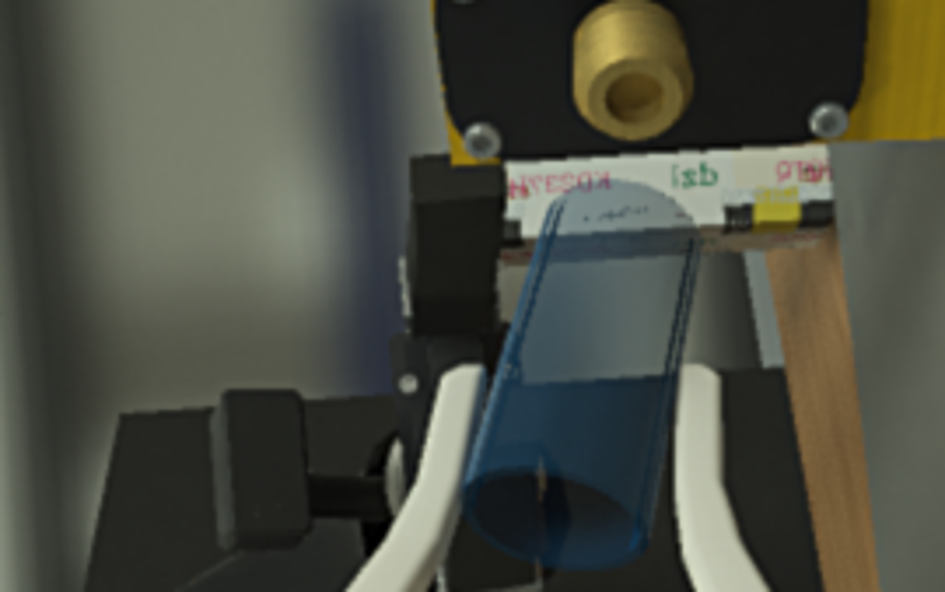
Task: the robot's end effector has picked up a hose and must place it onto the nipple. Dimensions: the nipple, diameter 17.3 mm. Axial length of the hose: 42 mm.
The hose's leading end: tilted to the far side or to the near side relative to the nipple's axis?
near side
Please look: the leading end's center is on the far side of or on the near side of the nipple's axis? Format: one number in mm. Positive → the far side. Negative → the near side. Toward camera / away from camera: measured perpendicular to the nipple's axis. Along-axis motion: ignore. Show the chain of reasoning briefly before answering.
Leading end at [622, 237], nipple at [634, 99]
Gap along the axis ≈ 27.6 mm
Pushed straight on, it lands at [614, 127]
Its miss has a component of 26.6 px to the far side
Scale that way ≈ 6.04 px/mm
Offset = 26.6 / 6.04 = 4.4 mm
Answer: 4.4
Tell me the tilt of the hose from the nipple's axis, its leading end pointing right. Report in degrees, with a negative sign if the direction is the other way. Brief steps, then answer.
Leading end at [622, 237]
30 mm back along its center line: [575, 429]
If it were straight, that would be at [636, 401]
The difference has a component of 64.4 px left
At about 9.28 px/mm, that's 64.4 / 9.28 = 6.9 mm
Its tail end leans asin(6.9 / 30) = 13° that way, so its leading end points right
Answer: 13
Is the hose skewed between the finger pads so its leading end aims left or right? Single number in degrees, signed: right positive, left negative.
7
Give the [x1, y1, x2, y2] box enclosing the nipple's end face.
[587, 57, 681, 139]
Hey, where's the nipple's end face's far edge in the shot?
[638, 139]
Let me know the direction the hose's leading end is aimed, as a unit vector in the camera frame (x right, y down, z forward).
[0.12, -0.78, 0.62]
